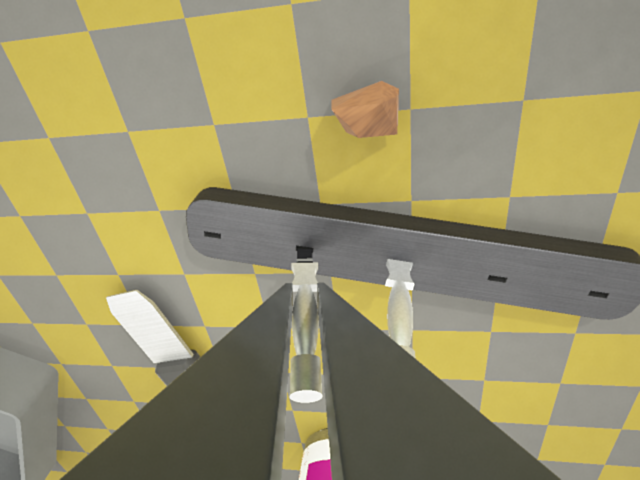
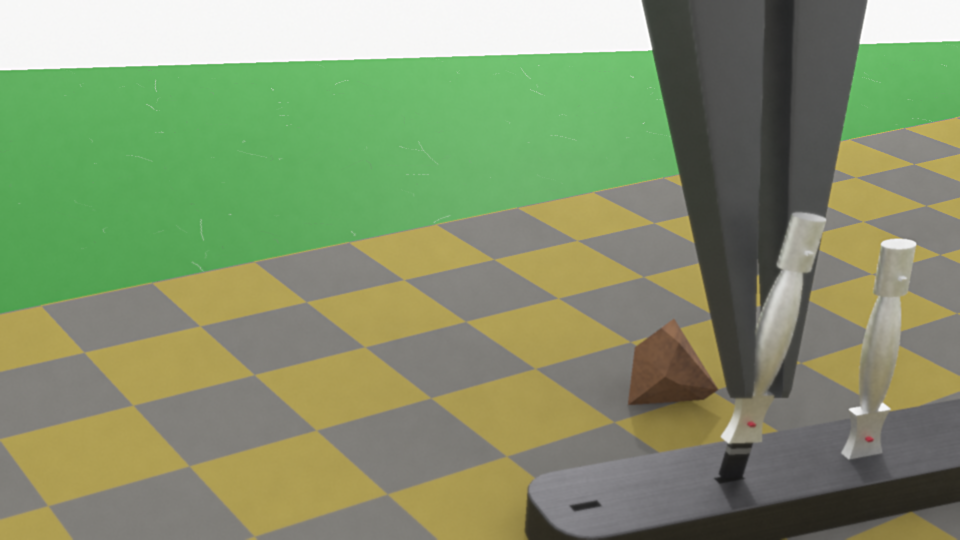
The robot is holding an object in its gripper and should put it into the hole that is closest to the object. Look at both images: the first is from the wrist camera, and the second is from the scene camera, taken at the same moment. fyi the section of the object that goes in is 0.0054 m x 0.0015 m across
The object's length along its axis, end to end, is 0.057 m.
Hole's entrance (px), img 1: (304, 249)
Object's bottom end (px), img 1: (304, 250)
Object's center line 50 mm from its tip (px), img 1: (305, 370)
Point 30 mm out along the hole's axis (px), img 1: (286, 309)
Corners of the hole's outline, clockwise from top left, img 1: (296, 245), (313, 248), (312, 253), (295, 250)
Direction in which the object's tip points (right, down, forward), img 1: [-0.04, -0.58, 0.81]
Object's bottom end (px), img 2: (730, 475)
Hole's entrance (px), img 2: (729, 478)
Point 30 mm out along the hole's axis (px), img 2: (746, 349)
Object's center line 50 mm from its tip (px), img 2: (798, 252)
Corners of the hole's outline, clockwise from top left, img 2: (713, 478), (739, 473), (744, 478), (719, 483)
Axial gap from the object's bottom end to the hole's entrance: 1 mm
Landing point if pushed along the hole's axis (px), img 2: (730, 478)
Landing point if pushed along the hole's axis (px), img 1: (304, 249)
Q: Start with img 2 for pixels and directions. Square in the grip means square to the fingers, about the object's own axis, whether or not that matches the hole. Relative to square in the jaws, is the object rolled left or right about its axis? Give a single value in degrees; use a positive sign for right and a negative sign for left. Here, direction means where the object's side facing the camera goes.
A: 0.0
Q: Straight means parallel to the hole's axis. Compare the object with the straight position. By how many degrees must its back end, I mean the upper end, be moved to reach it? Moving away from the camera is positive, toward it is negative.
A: -6.2°
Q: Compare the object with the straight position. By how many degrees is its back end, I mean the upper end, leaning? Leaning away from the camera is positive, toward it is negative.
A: +6.2°
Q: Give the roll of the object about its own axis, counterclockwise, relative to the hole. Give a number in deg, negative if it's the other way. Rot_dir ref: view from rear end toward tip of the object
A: 3.9
